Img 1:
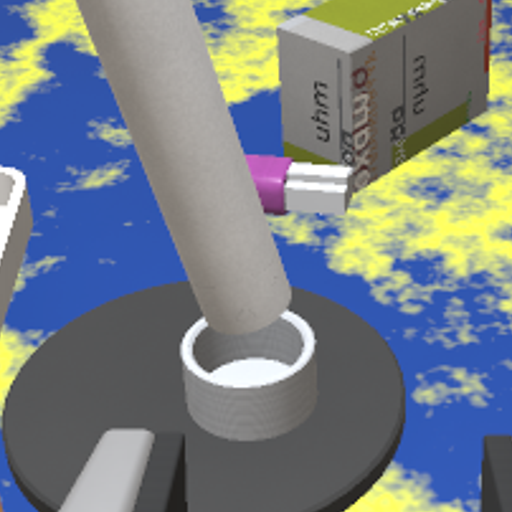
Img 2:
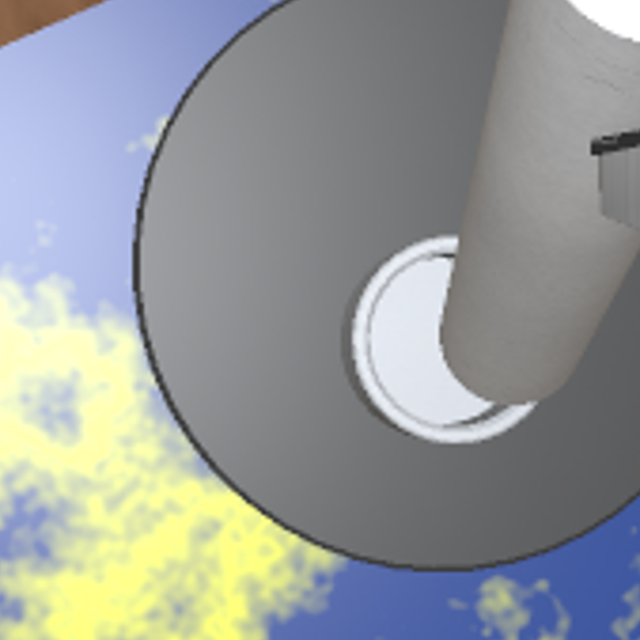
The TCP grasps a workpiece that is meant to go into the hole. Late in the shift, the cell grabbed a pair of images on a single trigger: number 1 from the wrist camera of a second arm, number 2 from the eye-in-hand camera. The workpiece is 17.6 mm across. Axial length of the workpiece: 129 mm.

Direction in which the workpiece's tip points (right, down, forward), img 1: [0.24, 0.75, 0.62]
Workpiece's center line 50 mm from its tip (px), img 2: (550, 228)
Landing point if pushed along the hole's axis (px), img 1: (249, 324)
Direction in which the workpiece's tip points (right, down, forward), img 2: [-0.13, 0.20, 0.97]
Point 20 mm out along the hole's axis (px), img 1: (240, 256)
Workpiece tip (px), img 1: (247, 302)
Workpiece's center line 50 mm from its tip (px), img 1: (167, 91)
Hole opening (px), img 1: (247, 342)
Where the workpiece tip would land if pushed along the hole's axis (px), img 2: (503, 335)
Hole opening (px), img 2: (457, 339)
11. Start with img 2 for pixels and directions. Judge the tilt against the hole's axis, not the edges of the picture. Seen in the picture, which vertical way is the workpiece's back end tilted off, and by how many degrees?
Up, 11.4°
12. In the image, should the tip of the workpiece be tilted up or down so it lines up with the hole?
up
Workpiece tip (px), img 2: (511, 335)
